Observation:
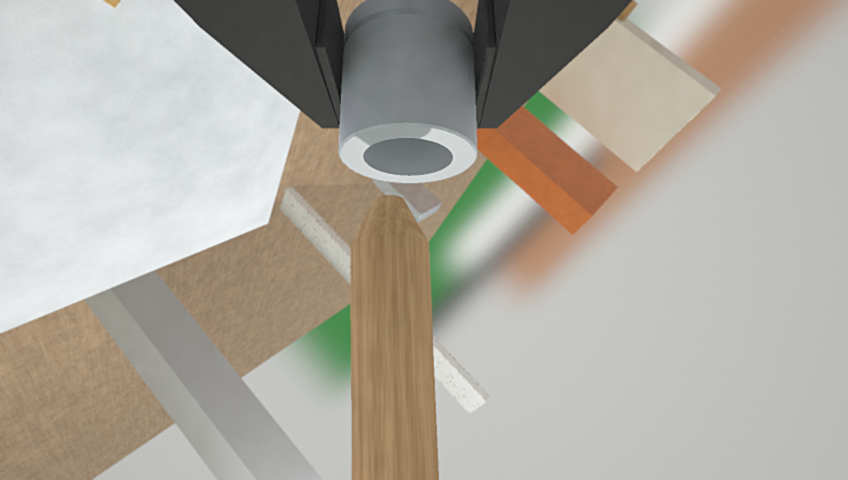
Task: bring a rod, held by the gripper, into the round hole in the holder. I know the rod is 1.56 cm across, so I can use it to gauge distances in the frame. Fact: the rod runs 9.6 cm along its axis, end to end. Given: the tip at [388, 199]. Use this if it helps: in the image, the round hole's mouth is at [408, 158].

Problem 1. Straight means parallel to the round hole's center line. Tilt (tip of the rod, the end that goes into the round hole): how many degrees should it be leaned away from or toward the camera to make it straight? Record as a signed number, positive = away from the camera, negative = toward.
2°
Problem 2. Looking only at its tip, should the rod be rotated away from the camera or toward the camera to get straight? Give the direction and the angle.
Away from the camera, 2°
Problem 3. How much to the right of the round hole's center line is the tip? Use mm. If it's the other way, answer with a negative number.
-3.9
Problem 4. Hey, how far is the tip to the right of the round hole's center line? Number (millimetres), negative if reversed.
-3.9
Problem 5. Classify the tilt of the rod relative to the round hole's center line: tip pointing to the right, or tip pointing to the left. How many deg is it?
Left, 2°
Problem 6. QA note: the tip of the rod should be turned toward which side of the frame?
Right
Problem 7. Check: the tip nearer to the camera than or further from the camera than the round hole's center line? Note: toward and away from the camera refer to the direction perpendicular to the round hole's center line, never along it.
Further
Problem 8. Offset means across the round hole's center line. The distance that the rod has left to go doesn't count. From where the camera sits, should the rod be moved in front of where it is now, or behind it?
in front
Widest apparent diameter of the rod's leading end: 30 px
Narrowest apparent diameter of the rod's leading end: 9 px
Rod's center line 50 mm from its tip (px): [395, 464]
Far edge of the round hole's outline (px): [407, 175]
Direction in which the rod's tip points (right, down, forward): [-0.04, -0.98, 0.20]
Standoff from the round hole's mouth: 8.2 mm
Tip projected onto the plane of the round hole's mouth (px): [389, 162]
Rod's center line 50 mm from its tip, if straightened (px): [383, 467]
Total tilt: 3°
